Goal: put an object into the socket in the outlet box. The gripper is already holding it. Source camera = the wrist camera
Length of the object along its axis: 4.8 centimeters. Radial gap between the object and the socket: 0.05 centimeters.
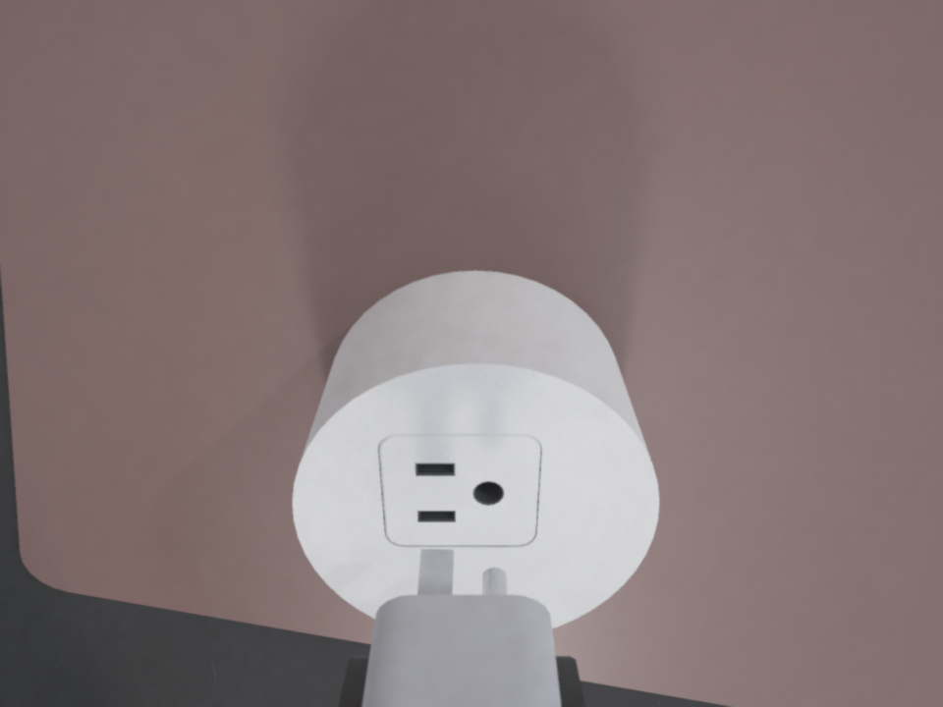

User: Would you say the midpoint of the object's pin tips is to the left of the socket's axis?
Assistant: No

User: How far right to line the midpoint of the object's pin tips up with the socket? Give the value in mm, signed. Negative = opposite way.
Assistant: -1.1

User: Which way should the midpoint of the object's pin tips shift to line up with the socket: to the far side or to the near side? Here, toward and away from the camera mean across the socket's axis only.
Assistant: Near side

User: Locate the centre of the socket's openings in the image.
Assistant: (460, 493)

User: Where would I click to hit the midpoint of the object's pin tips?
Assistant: (464, 574)

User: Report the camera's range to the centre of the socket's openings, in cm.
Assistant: 15.2 cm

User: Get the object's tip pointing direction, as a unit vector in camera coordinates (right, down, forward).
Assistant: [0.00, -0.50, 0.87]

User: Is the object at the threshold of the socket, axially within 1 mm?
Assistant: No

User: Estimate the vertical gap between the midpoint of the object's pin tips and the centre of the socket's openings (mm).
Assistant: 14.4

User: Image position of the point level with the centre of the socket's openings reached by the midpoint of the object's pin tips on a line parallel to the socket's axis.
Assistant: (465, 522)

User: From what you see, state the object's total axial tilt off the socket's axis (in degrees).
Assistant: 0
